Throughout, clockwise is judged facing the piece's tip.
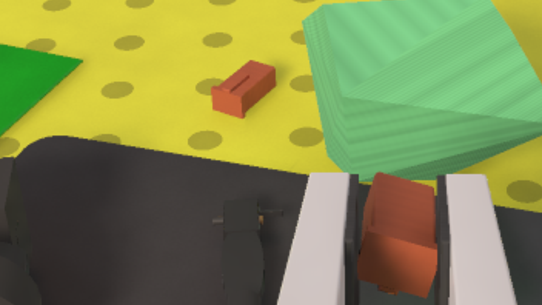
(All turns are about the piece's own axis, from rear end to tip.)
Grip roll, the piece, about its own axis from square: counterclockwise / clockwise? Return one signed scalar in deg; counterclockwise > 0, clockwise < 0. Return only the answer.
16

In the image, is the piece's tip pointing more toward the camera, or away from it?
away

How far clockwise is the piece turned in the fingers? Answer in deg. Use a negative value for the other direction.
-16
